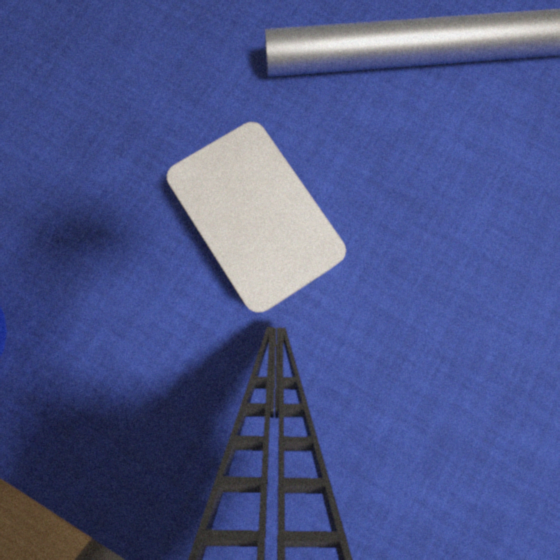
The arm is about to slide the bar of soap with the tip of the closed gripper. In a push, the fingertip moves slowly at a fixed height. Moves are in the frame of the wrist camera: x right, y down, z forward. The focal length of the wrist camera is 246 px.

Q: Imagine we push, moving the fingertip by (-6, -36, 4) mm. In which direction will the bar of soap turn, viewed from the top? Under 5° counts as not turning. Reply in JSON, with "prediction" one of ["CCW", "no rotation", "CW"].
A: {"prediction": "no rotation"}

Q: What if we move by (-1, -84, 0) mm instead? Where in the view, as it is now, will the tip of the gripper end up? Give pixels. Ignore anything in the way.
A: (274, 157)

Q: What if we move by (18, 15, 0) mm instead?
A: (313, 361)
